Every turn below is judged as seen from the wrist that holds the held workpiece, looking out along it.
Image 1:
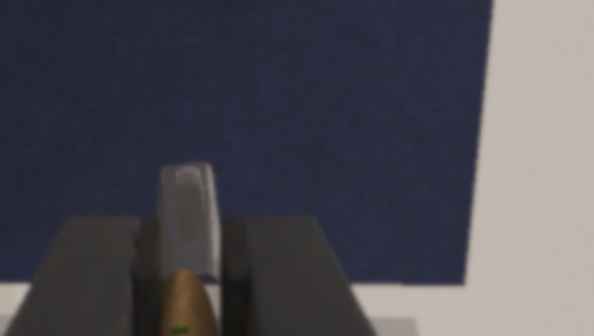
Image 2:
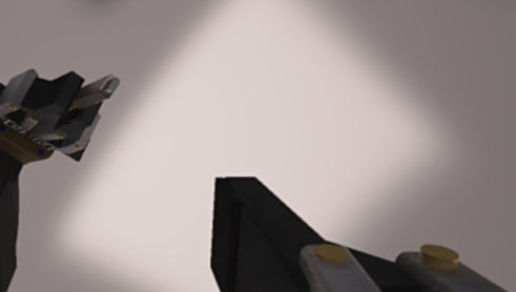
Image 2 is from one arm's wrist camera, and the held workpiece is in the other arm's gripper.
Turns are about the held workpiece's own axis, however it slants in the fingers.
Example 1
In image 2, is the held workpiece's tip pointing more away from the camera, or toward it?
toward
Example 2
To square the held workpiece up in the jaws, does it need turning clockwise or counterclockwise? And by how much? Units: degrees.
clockwise, 8 deg
